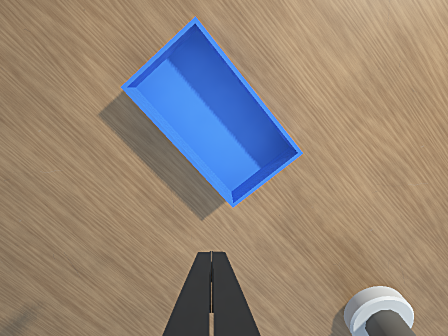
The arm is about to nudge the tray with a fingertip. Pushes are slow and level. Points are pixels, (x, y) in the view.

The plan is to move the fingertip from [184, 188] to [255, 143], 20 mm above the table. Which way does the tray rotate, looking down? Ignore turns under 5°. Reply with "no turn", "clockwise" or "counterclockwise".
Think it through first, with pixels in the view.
In the view, it goes mostly right.
The center of mass is at [215, 118].
The push's line passes below the center of mass.
Pushing right, below the center of mass, turns it counterclockwise.
Answer: counterclockwise
